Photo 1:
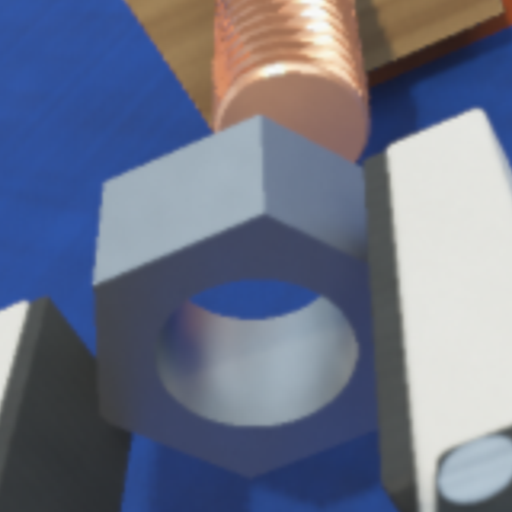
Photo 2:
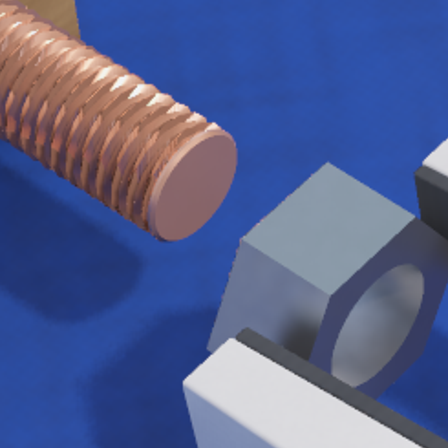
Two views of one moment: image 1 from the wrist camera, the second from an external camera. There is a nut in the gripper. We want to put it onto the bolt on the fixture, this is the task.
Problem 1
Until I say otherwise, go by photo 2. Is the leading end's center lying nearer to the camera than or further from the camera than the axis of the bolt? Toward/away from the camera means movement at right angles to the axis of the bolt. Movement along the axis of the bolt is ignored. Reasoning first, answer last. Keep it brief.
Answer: Photo 2: leading end at (289, 269), bolt at (196, 188)
Photo 1: leading end at (254, 251), bolt at (292, 133)
Let g be the gap along the axis, d the offset away from photo 2's camera, and s the offset downward in photo 2
s ≈ 2.2 mm
In photo 2 it looks 14.4 mm out along the axis: 0.87 g + 0.49 d = 14.4
In photo 1 it looks -4.1 mm across the axis (right is positive): 0.81 d - 0.59 s = -4.1
Solving: g = 18.5 mm, d = -3.5 mm
Answer: Nearer
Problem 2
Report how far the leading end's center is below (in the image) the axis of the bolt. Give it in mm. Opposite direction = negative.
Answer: +2.2
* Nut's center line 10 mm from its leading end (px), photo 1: (255, 326)
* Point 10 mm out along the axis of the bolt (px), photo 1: (296, 193)
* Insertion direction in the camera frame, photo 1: [-0.11, -0.64, 0.76]
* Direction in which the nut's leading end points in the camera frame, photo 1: [-0.11, -0.64, 0.76]
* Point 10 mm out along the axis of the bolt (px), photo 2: (258, 227)
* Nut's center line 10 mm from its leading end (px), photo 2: (354, 311)
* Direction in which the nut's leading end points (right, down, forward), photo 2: [-0.79, -0.47, 0.40]
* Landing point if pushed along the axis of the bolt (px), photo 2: (174, 196)
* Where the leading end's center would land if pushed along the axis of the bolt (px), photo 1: (250, 133)
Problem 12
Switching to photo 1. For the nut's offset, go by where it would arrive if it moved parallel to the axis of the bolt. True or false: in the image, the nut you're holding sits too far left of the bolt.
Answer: True
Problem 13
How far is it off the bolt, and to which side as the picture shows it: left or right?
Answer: 4.1 mm to the left
